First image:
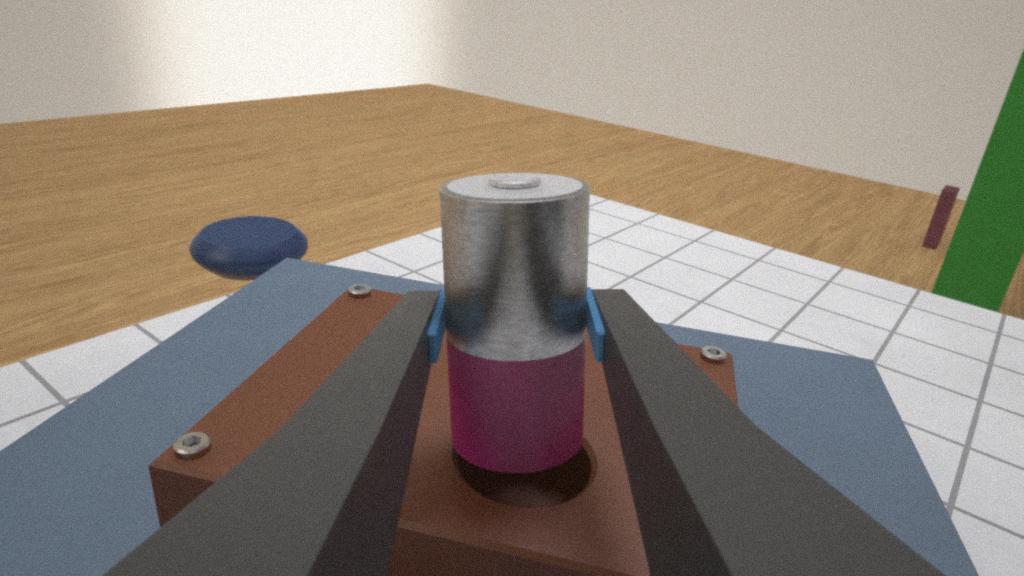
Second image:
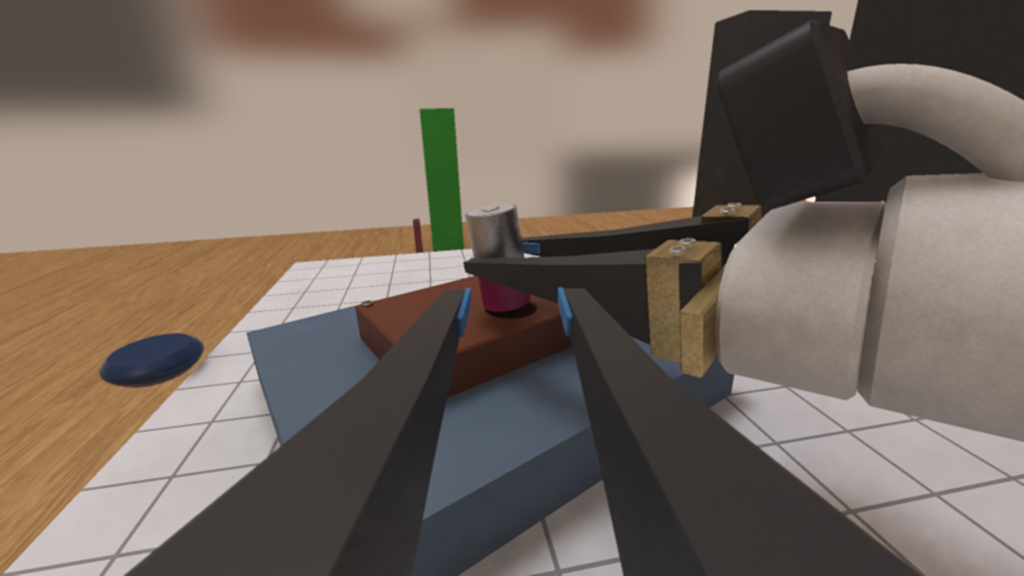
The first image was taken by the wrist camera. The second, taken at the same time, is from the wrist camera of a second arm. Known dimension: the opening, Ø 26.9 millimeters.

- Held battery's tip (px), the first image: [517, 435]
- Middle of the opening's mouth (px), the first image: [524, 455]
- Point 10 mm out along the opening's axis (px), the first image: [529, 414]
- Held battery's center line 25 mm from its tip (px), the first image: [516, 318]
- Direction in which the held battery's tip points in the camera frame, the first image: [0.01, 0.94, 0.33]
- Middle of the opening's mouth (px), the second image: [511, 307]
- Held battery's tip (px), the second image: [507, 301]
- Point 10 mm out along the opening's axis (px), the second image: [510, 290]
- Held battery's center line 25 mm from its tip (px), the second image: [499, 257]
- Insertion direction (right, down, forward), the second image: [0.03, 0.93, 0.35]
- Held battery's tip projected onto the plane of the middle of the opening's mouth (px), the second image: [507, 308]
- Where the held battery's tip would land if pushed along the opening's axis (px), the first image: [515, 450]

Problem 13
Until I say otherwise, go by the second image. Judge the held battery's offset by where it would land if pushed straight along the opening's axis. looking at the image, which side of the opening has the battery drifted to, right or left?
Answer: left

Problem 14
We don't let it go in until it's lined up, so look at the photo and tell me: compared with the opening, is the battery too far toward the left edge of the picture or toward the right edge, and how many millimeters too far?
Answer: Toward the left edge, 2.2 mm

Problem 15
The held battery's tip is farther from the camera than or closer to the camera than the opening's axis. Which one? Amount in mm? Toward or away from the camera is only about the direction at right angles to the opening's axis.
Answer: 0.5 mm closer

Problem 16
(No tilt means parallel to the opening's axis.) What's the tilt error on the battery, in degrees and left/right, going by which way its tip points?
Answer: 8° right

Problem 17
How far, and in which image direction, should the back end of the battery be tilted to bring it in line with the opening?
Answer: 8° to the right

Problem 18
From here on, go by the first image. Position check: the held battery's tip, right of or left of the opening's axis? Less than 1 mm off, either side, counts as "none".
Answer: Left

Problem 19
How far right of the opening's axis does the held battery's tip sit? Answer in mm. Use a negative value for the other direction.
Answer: -1.9
